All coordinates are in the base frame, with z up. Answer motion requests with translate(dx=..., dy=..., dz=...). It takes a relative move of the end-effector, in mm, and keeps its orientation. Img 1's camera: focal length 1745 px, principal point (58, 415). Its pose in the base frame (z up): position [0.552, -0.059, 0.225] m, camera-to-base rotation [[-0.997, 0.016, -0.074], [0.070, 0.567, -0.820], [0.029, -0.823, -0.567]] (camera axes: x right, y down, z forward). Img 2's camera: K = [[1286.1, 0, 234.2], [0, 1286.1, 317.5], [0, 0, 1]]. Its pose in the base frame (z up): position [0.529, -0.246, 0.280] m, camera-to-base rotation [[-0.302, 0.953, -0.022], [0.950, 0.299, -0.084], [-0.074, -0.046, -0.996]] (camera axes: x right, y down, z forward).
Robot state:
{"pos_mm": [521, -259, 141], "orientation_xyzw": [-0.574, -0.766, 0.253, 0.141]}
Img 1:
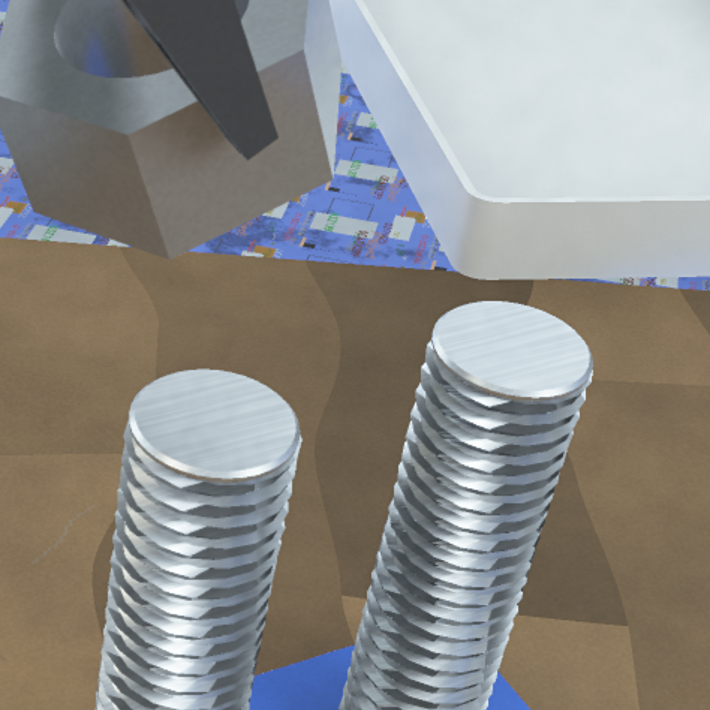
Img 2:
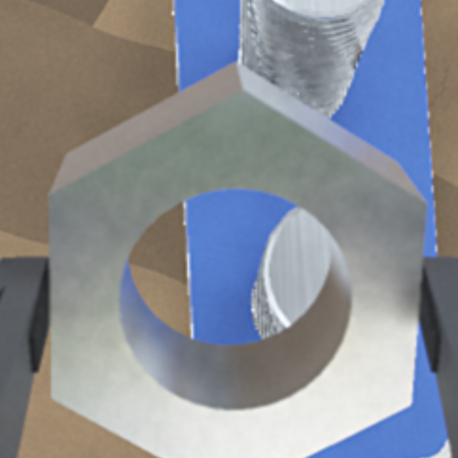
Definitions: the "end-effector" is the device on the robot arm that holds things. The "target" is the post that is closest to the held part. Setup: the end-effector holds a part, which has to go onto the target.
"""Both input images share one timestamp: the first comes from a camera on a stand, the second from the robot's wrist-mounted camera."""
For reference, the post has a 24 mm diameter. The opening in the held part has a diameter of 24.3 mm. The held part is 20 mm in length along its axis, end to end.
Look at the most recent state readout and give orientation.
[-0.574, -0.766, 0.253, 0.141]
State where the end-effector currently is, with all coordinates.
[521, -259, 141]
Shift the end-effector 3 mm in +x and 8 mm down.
translate(dx=3, dy=0, dz=-8)
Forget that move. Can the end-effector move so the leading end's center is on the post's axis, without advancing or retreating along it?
translate(dx=-5, dy=16, dz=-1)
